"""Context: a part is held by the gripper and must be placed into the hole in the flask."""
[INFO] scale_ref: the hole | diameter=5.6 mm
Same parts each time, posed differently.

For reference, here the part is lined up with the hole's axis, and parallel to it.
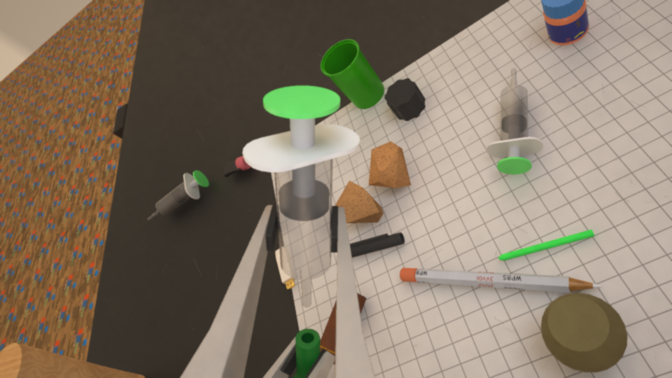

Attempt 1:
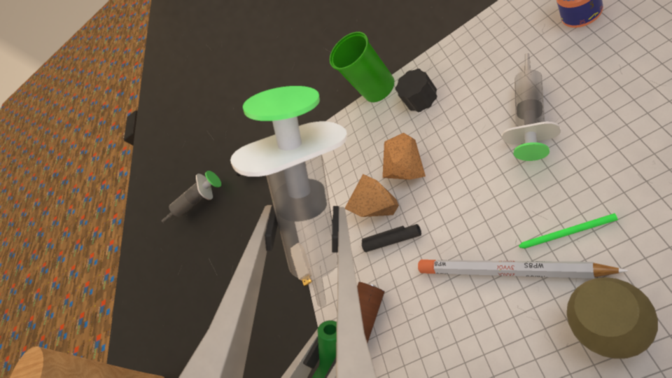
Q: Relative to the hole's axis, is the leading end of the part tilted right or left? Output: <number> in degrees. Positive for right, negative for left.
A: 6

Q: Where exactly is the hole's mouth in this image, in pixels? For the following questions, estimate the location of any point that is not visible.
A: (330, 329)

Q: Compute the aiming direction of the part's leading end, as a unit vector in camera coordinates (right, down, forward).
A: [0.12, 0.83, 0.54]

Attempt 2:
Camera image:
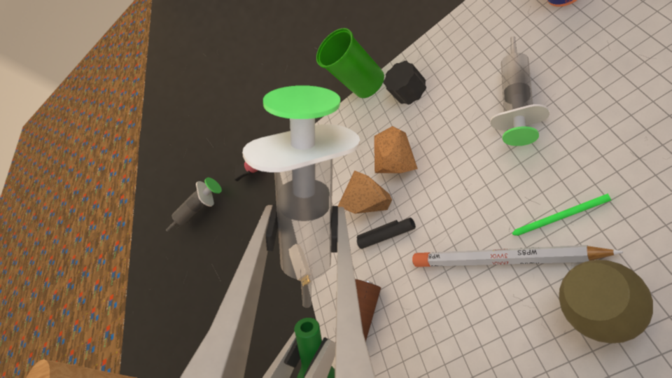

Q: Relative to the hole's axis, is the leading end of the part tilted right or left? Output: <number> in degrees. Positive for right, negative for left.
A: -6

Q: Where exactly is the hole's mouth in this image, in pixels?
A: (306, 326)

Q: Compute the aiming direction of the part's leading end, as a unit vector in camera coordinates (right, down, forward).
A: [-0.02, 0.84, 0.54]

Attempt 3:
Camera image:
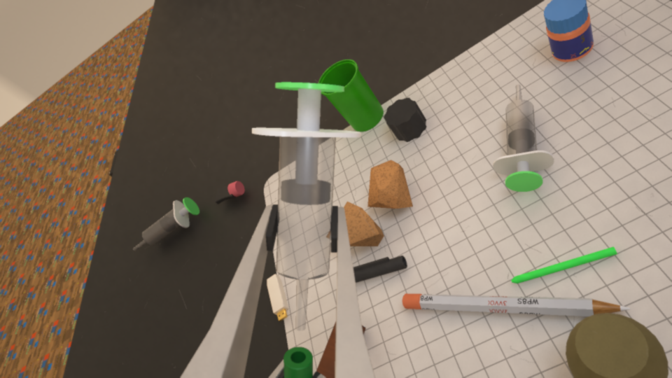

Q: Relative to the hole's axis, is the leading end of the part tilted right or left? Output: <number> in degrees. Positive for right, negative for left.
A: -3

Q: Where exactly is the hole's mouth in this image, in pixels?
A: (298, 357)

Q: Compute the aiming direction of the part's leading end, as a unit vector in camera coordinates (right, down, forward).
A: [-0.05, 0.98, 0.17]
